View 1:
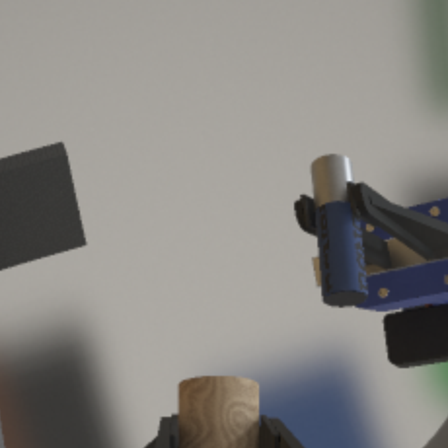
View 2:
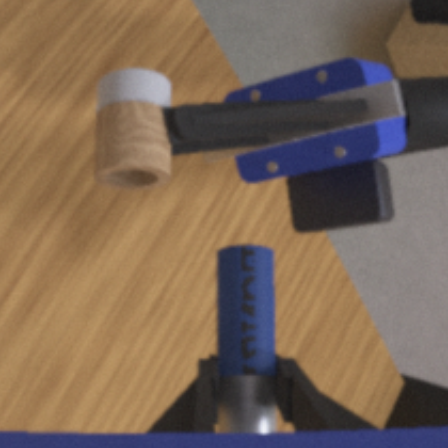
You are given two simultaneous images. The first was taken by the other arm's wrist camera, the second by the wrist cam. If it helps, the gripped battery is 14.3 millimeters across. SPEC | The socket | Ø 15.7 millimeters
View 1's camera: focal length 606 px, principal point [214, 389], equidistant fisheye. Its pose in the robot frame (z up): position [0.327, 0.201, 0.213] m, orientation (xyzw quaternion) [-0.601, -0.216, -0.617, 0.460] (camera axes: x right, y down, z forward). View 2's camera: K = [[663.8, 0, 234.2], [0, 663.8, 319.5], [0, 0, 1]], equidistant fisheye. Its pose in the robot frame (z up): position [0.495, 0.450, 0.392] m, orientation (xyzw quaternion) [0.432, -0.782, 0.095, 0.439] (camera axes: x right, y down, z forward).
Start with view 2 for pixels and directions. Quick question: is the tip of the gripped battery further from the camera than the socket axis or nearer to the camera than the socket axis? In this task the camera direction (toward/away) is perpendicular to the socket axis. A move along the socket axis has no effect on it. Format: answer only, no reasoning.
Nearer

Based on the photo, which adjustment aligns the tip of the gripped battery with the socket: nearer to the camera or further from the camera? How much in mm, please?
Further, 25.0 mm

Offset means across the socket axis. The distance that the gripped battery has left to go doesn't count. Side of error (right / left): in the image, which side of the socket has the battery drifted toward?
Right

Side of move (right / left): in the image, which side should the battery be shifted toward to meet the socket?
Left

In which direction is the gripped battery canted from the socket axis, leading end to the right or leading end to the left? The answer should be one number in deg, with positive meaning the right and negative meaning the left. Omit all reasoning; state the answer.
1.1
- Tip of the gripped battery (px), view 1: [345, 299]
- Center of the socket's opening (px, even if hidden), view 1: [218, 385]
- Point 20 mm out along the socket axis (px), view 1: [218, 318]
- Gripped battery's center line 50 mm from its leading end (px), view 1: [331, 165]
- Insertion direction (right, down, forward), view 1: [0.00, 0.97, -0.22]
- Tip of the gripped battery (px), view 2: [245, 250]
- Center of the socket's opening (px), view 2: [132, 178]
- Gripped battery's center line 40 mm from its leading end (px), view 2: [246, 413]
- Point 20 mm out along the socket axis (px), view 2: [131, 244]
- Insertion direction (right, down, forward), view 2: [-0.03, -0.99, 0.12]
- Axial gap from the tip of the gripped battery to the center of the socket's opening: 28.1 mm
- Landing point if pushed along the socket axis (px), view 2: [241, 145]
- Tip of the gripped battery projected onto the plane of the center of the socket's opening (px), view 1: [350, 388]

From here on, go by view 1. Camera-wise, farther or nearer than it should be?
Farther

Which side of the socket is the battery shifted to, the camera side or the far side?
The far side, 8.7 mm.

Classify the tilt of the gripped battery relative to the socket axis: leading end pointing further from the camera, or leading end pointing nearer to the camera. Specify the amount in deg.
Nearer, 0.8 degrees
